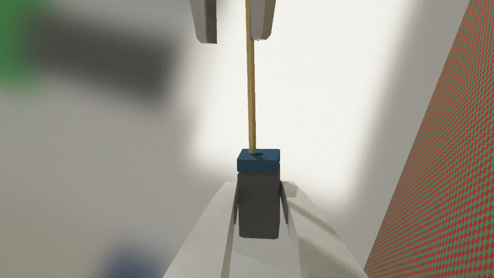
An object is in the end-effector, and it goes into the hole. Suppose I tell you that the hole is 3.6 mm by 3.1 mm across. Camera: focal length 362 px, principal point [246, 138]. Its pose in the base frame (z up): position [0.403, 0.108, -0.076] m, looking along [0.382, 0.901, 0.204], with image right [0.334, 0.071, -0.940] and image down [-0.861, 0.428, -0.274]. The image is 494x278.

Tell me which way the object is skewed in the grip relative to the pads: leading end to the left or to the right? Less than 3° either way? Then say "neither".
neither

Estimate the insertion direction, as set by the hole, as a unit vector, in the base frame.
[-0.73, 0.64, -0.24]

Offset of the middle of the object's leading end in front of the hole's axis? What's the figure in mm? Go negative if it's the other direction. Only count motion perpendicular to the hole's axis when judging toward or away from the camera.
-1

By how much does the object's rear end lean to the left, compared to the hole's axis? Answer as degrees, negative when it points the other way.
0

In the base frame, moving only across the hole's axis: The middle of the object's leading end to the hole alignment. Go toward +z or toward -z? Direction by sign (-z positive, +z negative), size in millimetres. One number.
3

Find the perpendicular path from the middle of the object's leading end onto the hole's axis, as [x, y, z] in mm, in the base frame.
[0.5, -0.4, -2.7]

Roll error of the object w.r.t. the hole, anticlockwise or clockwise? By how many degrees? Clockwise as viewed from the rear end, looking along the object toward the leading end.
Unclear from this view: probably between 40° clockwise and 19° anticlockwise. I'd look again from closer, or from another side.

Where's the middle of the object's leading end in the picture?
[252, 153]

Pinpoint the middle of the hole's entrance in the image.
[259, 154]

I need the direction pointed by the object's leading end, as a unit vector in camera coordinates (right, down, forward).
[0.02, 0.97, 0.25]

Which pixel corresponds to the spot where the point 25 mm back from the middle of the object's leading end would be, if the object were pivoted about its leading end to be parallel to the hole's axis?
[251, 90]

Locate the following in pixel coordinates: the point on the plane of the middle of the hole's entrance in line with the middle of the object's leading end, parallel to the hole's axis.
[252, 153]

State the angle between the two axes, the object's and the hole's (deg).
0
